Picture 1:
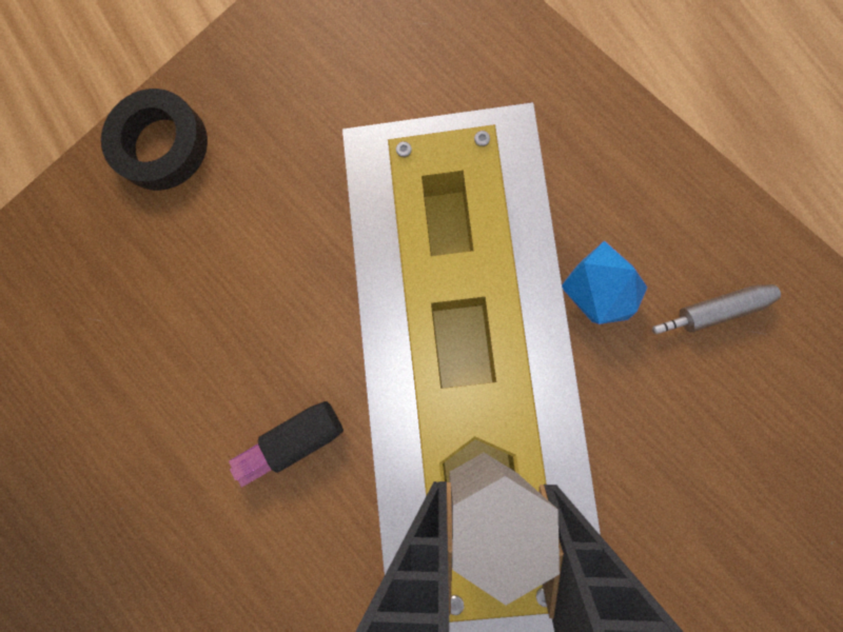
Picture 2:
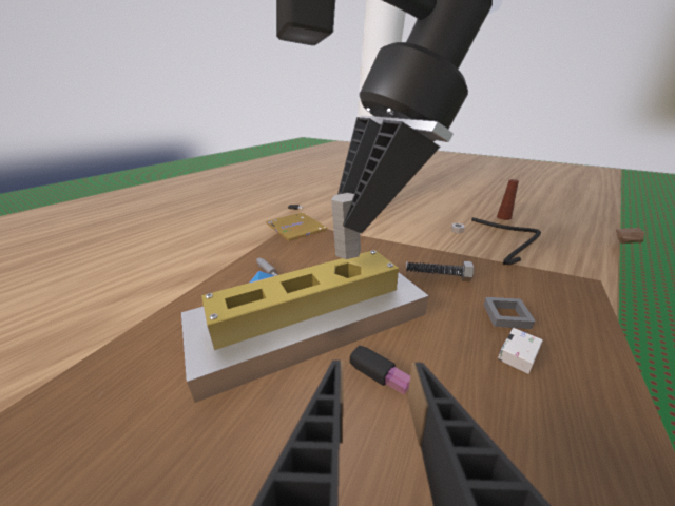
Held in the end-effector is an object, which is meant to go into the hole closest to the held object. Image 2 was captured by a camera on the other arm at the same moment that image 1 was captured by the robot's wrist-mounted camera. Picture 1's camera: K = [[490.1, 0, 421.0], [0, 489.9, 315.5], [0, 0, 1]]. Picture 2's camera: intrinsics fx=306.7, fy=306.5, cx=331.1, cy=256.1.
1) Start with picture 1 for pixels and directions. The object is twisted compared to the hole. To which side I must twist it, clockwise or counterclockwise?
Counterclockwise
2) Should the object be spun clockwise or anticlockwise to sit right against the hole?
anticlockwise
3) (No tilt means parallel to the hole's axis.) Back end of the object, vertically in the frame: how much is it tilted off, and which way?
3°, up
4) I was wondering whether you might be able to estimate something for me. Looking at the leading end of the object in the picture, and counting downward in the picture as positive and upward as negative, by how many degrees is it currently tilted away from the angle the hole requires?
+3°
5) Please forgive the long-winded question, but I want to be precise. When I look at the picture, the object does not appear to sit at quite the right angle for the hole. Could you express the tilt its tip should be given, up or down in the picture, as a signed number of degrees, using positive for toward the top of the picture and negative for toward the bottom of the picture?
+3°
